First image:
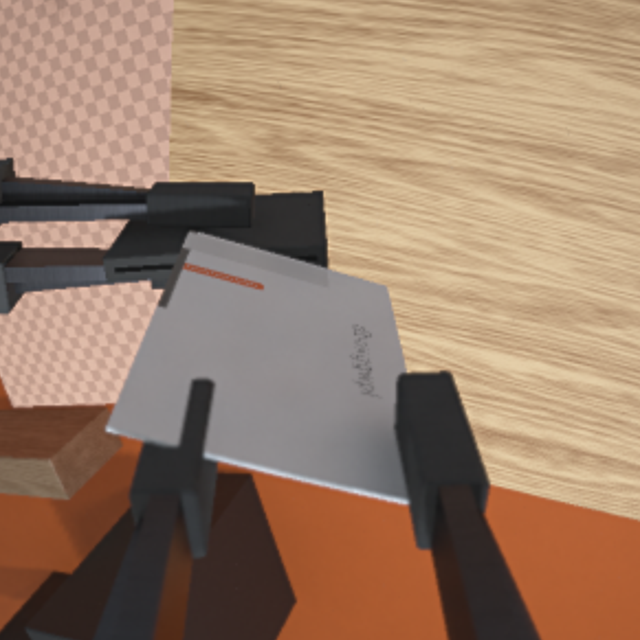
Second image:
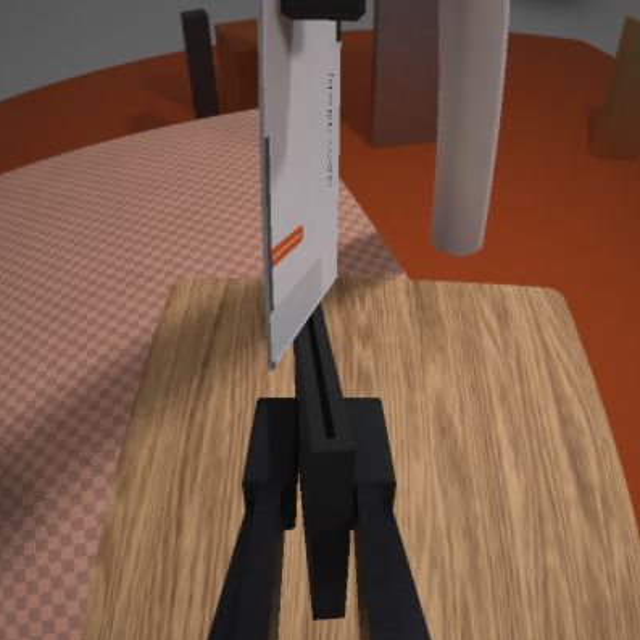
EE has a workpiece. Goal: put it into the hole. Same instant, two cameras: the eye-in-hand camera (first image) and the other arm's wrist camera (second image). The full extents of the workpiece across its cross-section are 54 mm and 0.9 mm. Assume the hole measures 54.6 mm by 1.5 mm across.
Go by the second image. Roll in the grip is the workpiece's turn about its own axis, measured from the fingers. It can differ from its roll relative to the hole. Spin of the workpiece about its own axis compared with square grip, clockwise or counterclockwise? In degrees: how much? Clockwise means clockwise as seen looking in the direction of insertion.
19 degrees clockwise
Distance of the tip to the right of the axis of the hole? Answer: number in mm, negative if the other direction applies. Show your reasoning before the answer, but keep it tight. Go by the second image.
Tip at (308, 316), hole at (316, 357)
Gap along the axis ≈ 0.3 mm
Pushed straight in, it lands at (308, 317)
Its miss has a component of 7.8 px left
Scale that way ≈ 4.48 px/mm
Offset = 7.8 / 4.48 = 1.7 mm
Answer: -1.7
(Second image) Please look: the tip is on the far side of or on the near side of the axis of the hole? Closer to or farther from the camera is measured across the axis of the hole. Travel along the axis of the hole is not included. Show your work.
The second image: tip at (308, 316), hole at (316, 357)
The first image: tip at (289, 259), hole at (213, 263)
Let g be the gap along the axis, d the offset away from the second image's camera, and s the offset to the right in the second image
s ≈ -1.7 mm
In the second image it looks 9.9 mm out along the axis: 0.88 g + 0.48 d = 9.9
In the first image it looks 18.5 mm across the axis (right is positive): 0.95 d + 0.3 s = 18.5
Solving: g = 0.3 mm, d = 20.0 mm
Answer: Far side
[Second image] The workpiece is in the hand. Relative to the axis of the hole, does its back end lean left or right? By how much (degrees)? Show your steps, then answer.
Tip at (308, 316)
50 mm back along its center line: (308, 102)
If it were straight, that would be at (307, 101)
The difference has a component of 1.3 px right
At about 4.8 px/mm, that's 1.3 / 4.8 = 0.3 mm
Its back end leans asin(0.3 / 50) = 0° that way
Answer: 0 degrees
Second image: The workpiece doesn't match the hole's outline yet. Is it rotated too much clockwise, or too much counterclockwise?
It's rotated too much clockwise.
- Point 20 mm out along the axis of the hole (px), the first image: (203, 296)
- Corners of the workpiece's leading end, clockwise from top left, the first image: (195, 231), (382, 284), (381, 287), (194, 234)
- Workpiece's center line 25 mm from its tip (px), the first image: (286, 300)
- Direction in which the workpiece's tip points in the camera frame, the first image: [-0.01, -0.49, 0.87]
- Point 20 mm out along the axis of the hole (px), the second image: (316, 264)
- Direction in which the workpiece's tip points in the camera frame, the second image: [-0.01, 0.84, 0.54]
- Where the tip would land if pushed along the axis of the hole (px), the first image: (289, 258)
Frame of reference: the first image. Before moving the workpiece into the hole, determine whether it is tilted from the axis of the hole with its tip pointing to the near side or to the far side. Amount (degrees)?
0 degrees
